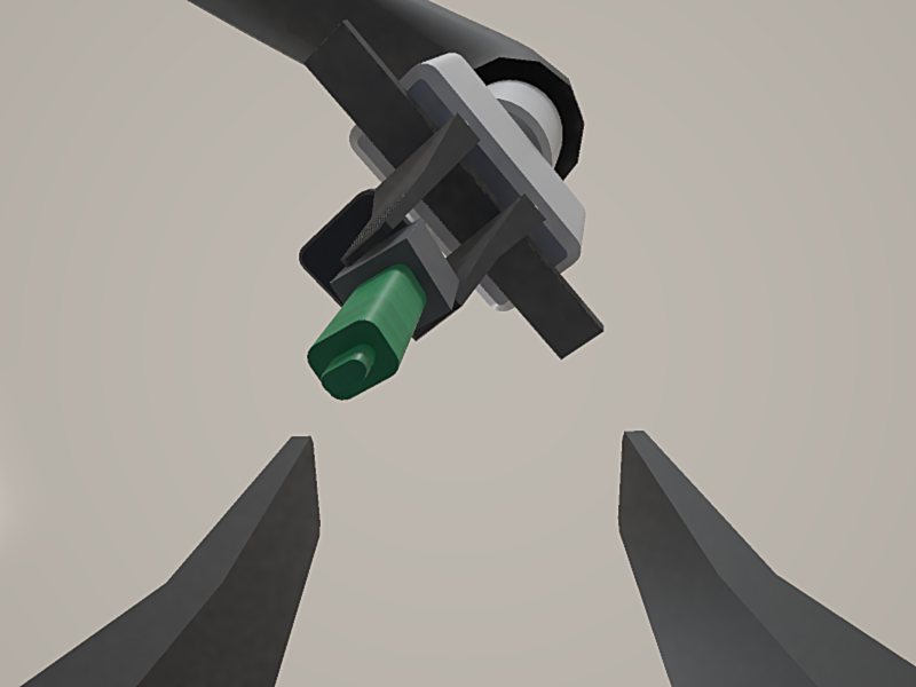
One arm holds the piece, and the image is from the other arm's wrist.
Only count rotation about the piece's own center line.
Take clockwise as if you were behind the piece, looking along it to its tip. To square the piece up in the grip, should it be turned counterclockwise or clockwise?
Clockwise
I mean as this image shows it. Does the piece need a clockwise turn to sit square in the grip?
No
